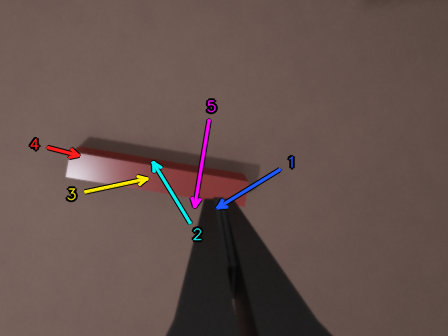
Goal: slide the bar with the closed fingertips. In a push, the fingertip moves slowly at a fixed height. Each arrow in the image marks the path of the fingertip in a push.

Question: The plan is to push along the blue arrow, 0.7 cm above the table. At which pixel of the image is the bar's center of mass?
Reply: (158, 175)

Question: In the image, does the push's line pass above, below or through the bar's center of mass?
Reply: Below it

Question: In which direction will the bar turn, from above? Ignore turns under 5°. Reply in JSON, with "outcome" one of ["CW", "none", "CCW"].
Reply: {"outcome": "CW"}
